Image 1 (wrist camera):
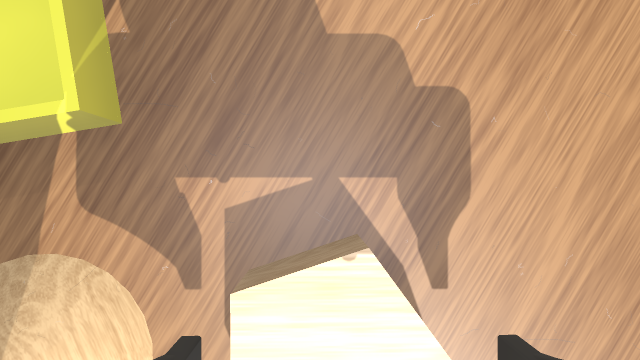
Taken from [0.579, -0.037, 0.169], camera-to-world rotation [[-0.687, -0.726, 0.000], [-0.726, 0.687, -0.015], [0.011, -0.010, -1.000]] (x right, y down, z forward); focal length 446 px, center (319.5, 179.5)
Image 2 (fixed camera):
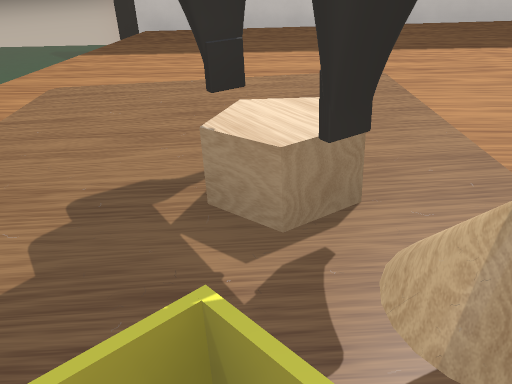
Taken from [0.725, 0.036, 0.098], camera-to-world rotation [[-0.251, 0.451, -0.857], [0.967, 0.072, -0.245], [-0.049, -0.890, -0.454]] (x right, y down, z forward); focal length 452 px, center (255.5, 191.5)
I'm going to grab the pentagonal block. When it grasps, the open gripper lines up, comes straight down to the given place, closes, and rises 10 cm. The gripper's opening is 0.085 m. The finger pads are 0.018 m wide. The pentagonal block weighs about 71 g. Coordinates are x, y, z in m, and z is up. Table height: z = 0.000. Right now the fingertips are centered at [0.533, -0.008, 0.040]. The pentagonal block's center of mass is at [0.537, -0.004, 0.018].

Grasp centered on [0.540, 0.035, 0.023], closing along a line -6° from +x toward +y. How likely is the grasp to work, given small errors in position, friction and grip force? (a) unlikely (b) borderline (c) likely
a
